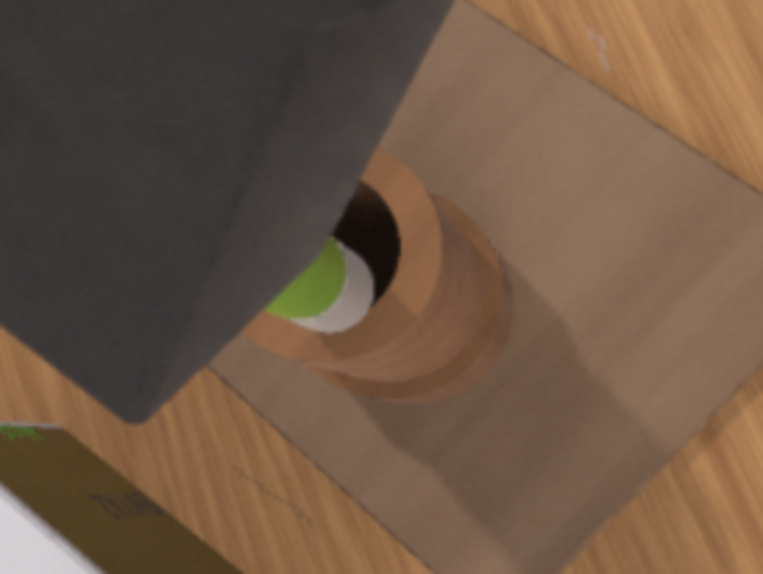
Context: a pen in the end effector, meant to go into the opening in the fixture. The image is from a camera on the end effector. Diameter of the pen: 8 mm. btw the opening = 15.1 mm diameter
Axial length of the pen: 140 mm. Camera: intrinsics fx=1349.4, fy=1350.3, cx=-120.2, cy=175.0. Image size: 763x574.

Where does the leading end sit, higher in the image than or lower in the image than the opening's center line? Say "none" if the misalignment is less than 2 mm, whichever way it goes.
Lower
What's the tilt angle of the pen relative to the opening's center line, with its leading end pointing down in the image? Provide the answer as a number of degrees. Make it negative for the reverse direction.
0
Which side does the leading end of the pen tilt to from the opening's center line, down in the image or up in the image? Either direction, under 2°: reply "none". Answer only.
none
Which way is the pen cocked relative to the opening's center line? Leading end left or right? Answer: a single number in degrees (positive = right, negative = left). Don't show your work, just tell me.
0
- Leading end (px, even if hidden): (330, 290)
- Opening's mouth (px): (318, 246)
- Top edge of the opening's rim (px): (313, 170)
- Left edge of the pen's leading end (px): (297, 291)
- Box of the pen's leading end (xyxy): [297, 257, 364, 322]
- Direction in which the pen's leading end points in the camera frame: [0.49, 0.18, 0.85]
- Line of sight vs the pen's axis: 13°
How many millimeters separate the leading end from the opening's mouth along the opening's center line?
Unclear from nearly end-on: probably 0 to 14 mm. A side view would help.
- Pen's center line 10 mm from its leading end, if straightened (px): (307, 277)
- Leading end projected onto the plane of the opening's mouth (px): (337, 293)
